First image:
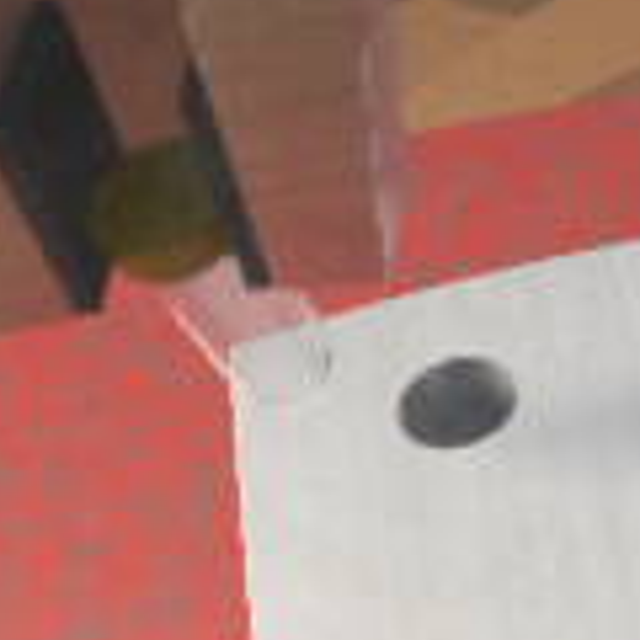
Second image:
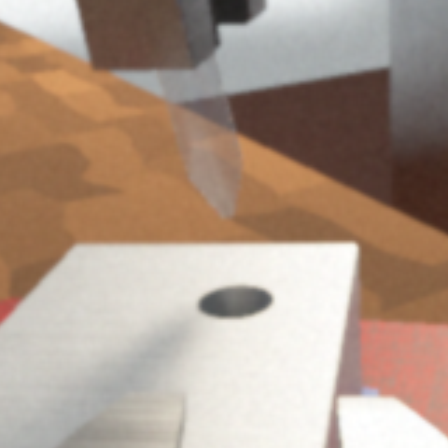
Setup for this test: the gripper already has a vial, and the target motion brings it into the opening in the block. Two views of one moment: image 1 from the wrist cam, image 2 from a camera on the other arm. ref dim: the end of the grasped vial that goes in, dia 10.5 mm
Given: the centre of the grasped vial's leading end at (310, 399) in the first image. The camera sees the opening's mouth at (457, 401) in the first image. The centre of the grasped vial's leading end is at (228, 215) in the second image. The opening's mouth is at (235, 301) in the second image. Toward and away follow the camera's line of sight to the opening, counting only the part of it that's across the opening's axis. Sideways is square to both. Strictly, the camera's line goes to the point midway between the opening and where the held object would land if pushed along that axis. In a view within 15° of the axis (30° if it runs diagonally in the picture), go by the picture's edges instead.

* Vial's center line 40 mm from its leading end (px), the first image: (163, 201)
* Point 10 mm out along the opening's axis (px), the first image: (434, 348)
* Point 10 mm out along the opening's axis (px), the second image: (231, 248)
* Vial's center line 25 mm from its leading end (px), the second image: (191, 84)
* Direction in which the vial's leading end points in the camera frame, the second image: [0.25, 0.92, 0.31]
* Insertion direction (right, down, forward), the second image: [0.07, 0.93, 0.35]
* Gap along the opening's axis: 11.0 mm
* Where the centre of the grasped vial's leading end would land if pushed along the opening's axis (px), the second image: (233, 269)
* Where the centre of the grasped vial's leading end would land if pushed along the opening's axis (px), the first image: (342, 455)

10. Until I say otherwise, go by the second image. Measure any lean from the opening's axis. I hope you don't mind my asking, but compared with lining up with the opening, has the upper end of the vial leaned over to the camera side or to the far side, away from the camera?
Far side

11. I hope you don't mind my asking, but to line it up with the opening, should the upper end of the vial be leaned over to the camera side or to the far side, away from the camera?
Camera side

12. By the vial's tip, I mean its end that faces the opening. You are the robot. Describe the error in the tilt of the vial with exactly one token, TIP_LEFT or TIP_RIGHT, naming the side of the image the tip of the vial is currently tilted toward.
TIP_RIGHT

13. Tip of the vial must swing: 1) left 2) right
1

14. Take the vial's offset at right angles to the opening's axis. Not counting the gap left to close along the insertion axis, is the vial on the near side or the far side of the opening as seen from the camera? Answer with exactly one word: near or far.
far

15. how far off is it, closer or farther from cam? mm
farther, 13.8 mm
